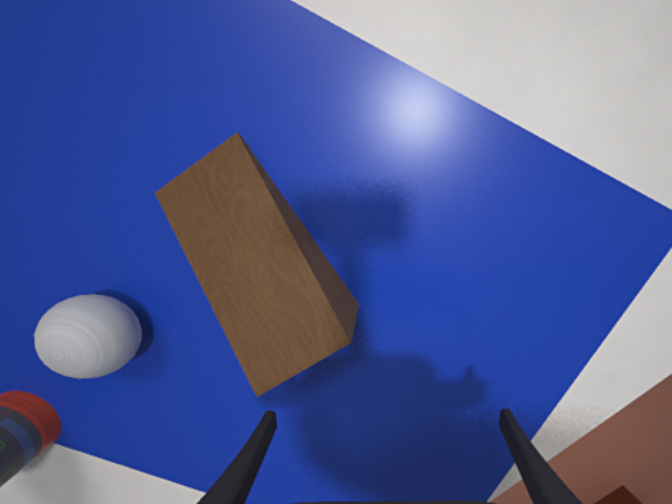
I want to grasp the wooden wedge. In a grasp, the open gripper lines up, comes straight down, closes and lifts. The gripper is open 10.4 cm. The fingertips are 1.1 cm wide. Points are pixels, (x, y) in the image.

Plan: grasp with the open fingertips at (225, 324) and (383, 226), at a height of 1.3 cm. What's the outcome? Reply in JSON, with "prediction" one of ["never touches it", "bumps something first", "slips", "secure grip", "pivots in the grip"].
{"prediction": "secure grip"}
